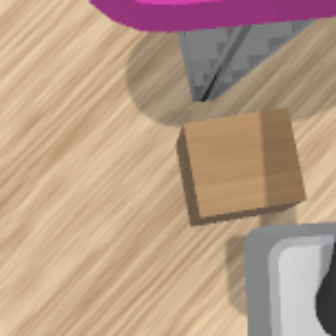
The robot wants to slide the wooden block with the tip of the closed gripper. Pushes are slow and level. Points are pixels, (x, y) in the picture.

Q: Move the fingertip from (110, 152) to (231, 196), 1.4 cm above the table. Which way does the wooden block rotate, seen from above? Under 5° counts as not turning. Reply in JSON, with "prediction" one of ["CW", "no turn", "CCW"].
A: {"prediction": "CCW"}

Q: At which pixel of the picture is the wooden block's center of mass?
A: (236, 170)

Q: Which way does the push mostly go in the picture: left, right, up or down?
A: right
